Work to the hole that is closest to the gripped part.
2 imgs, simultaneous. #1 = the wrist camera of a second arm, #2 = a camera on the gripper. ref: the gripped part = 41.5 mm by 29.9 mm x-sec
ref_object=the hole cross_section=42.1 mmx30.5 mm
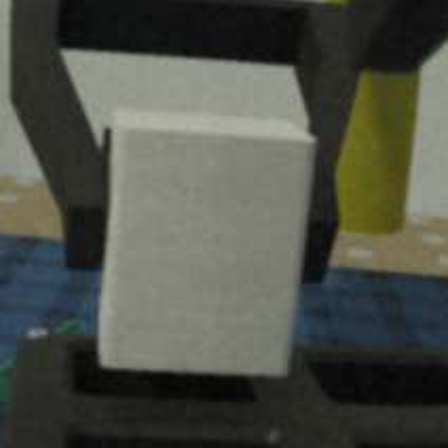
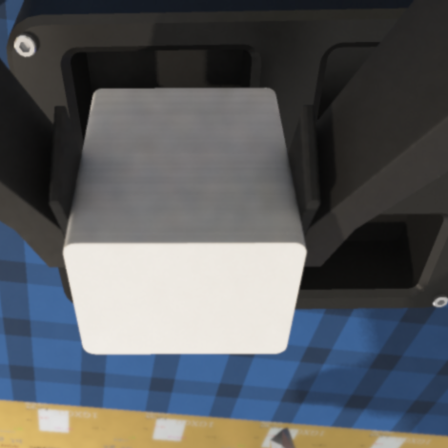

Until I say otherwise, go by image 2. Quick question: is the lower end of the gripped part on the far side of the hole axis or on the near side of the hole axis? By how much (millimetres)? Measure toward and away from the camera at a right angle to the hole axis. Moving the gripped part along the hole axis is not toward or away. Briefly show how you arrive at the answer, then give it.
Image 2: leading end at (184, 147), hole at (163, 117)
Image 1: leading end at (189, 347), hole at (162, 370)
Let g be the gap along the axis, d the offset away from image 2's camera, and s the offset to the right in image 2
s ≈ 5.4 mm
In image 2 it looks 6.6 mm out along the axis: 0.5 g + 0.87 d - 0.03 s = 6.6
In image 1 it looks 5.8 mm out along the axis: 0.93 g - 0.37 d + 0.03 s = 5.8
Solving: g = 7.5 mm, d = 3.5 mm
So: far side, 3.5 mm
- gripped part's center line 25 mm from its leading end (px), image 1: (199, 243)
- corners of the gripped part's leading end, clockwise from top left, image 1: (98, 321), (266, 330), (289, 375), (100, 366)
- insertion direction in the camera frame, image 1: [-0.07, 0.97, 0.21]
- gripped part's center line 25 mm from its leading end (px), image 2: (184, 212)
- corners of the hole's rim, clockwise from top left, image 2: (67, 56), (253, 53), (244, 169), (86, 171)
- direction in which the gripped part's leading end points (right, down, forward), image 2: [0.00, -0.77, 0.63]
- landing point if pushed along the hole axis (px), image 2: (184, 130)
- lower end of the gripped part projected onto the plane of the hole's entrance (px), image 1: (186, 377)
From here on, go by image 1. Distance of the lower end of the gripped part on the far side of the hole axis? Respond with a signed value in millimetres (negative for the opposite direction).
-3.1
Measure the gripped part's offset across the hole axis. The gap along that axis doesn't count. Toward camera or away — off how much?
3.1 mm toward the camera.
